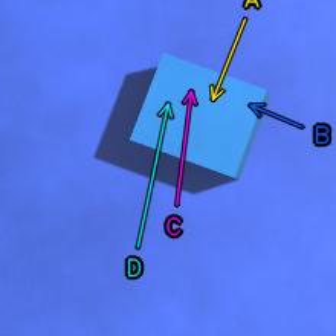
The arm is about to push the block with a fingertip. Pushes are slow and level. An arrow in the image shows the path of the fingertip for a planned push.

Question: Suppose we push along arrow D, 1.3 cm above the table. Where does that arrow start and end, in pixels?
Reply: From (137, 247) to (168, 104)

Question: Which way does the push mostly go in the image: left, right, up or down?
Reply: up

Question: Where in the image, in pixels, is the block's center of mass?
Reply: (202, 117)

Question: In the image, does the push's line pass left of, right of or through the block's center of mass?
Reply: Left of it

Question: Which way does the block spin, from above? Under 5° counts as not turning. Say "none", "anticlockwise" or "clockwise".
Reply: clockwise
